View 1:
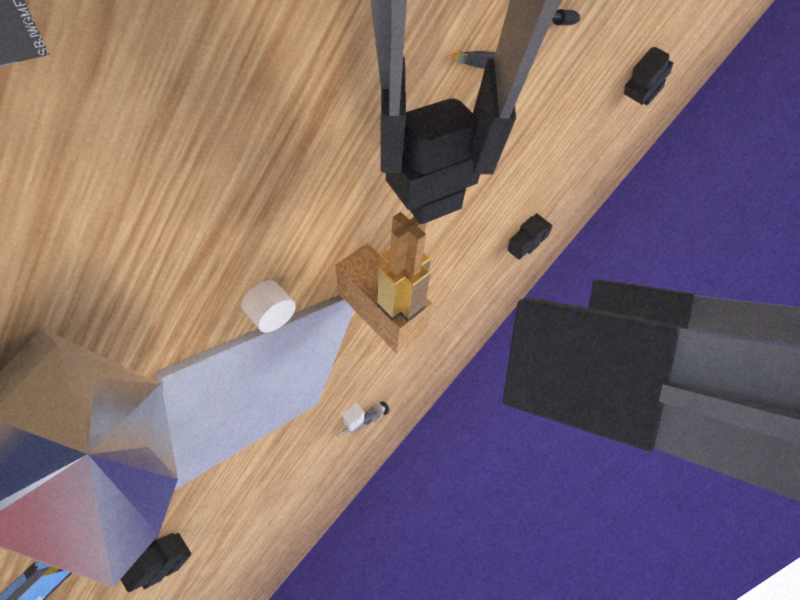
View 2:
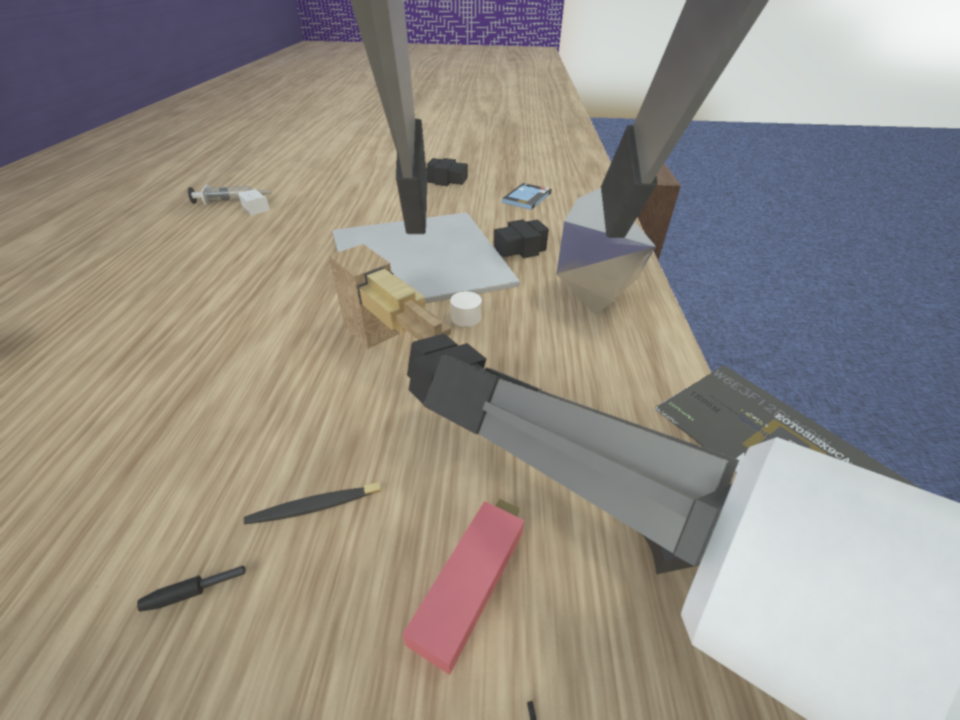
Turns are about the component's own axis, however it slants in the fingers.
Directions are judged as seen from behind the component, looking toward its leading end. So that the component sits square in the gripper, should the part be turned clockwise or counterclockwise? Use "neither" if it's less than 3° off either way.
Clockwise
